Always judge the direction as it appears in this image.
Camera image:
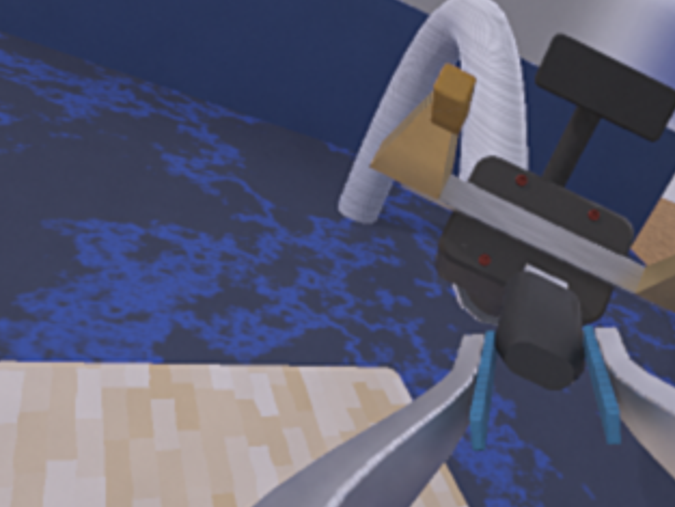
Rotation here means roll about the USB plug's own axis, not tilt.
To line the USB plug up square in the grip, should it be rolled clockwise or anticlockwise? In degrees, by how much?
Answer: Anticlockwise, 30°
